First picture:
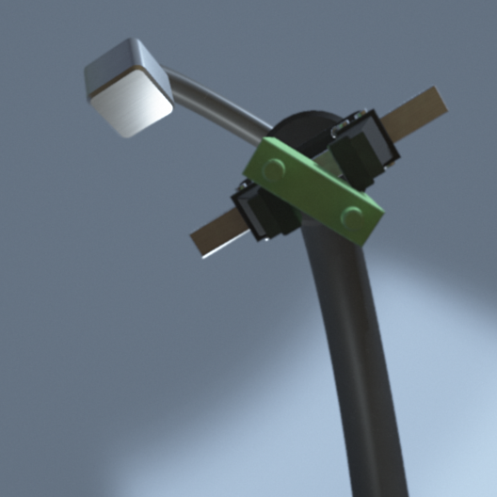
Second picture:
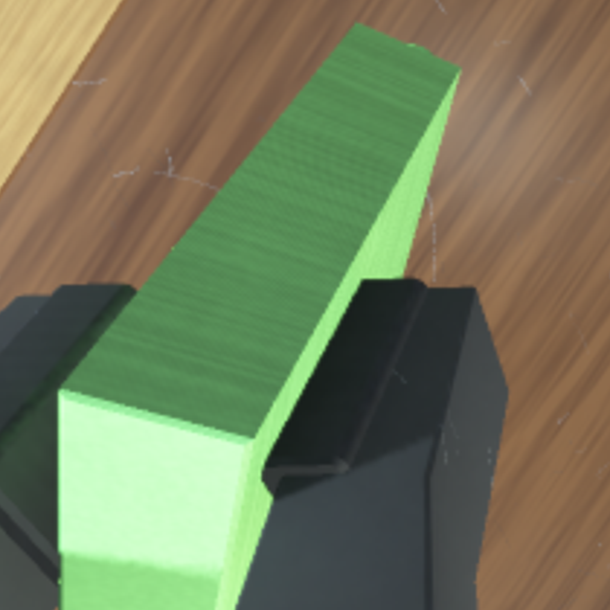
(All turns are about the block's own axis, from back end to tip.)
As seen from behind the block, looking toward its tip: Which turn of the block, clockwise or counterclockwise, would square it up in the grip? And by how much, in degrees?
counterclockwise, 28 degrees
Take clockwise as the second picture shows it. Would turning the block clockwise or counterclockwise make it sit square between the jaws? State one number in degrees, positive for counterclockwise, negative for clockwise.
28
